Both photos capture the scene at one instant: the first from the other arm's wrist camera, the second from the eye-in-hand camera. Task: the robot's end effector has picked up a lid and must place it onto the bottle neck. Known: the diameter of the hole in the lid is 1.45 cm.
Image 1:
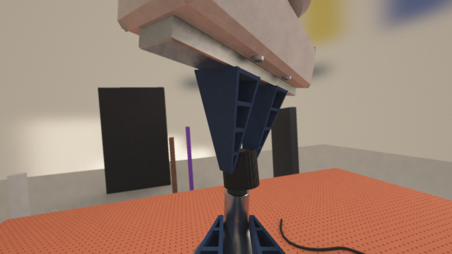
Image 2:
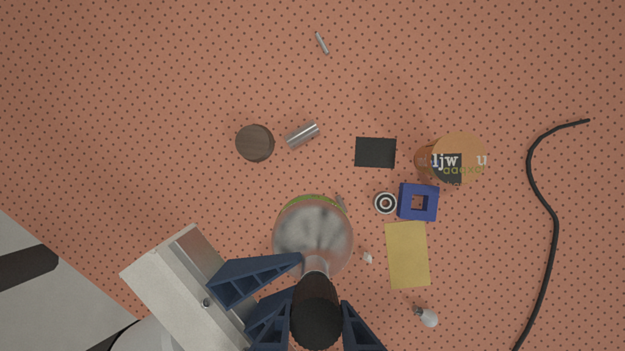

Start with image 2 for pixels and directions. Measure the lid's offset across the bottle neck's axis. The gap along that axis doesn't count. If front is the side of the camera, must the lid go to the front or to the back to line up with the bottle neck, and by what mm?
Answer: To the front, 2.8 mm.
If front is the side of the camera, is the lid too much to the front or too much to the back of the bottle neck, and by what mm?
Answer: Too much to the back, 2.8 mm.
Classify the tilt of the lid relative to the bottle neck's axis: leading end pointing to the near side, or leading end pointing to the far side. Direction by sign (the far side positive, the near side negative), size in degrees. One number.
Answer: 8
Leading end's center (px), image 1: (241,184)
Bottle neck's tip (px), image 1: (237,190)
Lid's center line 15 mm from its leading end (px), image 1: (239,156)
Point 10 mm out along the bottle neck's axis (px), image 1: (237,172)
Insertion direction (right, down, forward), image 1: [-0.03, 1.00, 0.04]
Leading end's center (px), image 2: (314,296)
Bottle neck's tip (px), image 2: (314,284)
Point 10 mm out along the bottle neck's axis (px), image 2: (315,299)
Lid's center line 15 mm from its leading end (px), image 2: (316,317)
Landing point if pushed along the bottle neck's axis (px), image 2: (314,290)
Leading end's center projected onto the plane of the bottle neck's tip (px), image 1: (241,192)
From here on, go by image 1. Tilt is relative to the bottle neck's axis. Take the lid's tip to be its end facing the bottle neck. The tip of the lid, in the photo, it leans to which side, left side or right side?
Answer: right
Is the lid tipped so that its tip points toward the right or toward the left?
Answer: Its tip points toward the right.
